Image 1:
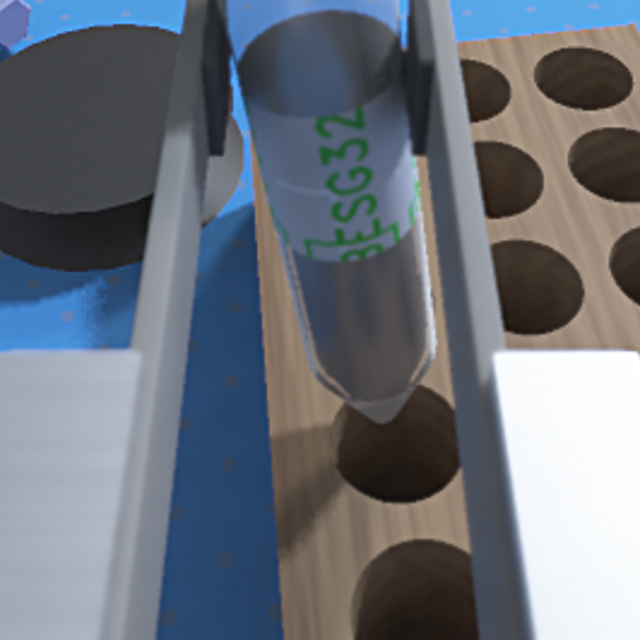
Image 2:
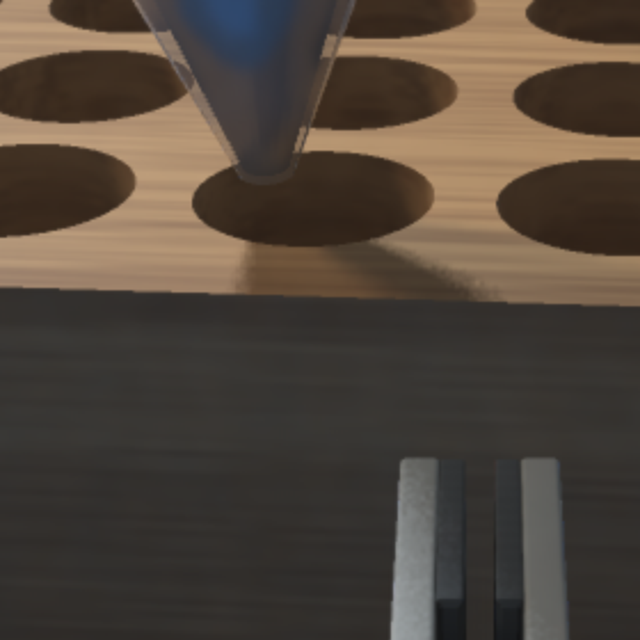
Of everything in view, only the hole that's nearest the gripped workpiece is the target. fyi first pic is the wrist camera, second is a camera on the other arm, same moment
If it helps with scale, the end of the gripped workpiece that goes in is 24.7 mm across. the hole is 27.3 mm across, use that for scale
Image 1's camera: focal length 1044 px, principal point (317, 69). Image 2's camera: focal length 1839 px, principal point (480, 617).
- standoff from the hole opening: 3.7 mm
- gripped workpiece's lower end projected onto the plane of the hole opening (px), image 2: (268, 203)
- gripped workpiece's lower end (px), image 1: (382, 409)
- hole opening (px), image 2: (313, 196)
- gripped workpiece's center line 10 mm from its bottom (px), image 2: (257, 85)
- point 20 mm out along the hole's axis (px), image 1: (397, 381)
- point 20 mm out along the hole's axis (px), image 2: (304, 17)
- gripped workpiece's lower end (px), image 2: (266, 171)
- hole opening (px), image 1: (397, 439)

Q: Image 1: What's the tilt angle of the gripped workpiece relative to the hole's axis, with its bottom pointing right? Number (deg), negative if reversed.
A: +5

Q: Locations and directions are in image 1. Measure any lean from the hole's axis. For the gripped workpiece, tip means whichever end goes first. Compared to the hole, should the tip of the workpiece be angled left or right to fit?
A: Left.

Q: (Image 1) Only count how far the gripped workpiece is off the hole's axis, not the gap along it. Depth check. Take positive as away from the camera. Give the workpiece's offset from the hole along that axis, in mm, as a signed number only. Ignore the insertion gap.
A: +4.4

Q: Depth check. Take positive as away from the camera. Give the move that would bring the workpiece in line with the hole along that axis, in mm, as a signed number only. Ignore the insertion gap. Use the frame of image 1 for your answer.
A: -4.4
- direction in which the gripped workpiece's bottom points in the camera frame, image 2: [0.02, 0.76, 0.65]
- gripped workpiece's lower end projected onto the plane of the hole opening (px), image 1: (382, 419)

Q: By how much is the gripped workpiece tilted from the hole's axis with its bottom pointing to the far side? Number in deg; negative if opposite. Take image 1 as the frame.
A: 0

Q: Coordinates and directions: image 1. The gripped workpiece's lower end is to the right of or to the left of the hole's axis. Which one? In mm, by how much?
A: 2.9 mm left

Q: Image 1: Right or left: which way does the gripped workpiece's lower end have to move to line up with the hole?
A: right

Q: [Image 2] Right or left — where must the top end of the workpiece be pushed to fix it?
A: It must be pushed to the right.

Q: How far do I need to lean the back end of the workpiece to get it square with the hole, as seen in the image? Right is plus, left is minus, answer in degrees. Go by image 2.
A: 2°
